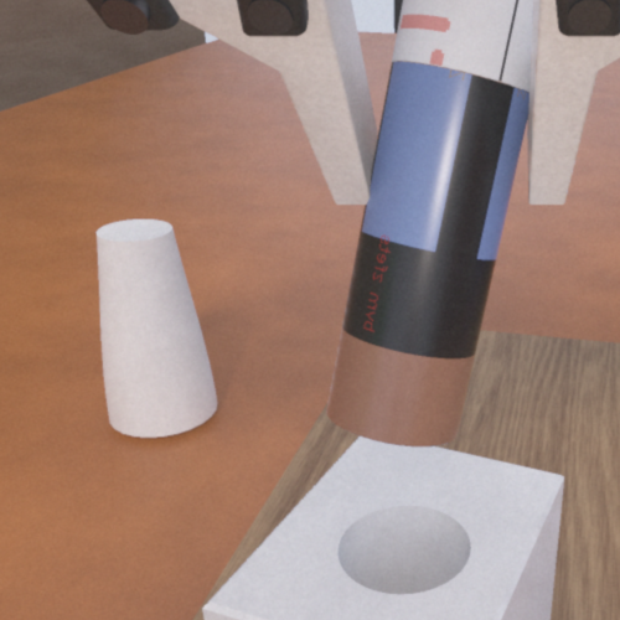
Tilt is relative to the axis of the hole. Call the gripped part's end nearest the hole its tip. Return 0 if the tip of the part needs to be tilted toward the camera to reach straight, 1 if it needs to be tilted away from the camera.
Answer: 1
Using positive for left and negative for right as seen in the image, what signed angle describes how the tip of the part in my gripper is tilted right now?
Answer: 12°
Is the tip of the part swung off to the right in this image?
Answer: No.
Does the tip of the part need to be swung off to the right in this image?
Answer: Yes.
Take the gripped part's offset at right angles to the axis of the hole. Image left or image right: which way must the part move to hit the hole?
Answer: Image right
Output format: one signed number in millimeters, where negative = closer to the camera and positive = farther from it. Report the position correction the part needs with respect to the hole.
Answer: -3.4
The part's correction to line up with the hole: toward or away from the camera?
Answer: Toward
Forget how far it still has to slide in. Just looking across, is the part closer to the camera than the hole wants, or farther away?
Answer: farther away
